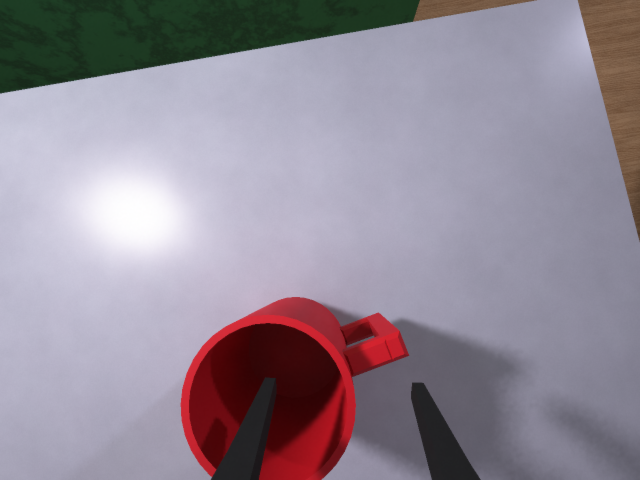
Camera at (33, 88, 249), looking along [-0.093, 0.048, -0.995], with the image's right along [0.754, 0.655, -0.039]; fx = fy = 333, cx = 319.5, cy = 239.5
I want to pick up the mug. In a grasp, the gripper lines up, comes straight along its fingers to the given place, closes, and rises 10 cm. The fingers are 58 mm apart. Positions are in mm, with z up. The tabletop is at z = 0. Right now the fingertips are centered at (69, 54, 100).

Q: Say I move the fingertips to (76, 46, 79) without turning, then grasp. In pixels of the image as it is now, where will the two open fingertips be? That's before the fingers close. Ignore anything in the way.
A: (283, 392) and (402, 396)

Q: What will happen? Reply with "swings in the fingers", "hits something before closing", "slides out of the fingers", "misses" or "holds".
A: holds

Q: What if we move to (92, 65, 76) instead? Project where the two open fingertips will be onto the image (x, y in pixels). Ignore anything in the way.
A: (333, 384) and (451, 388)

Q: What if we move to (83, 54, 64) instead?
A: (306, 380) and (416, 383)
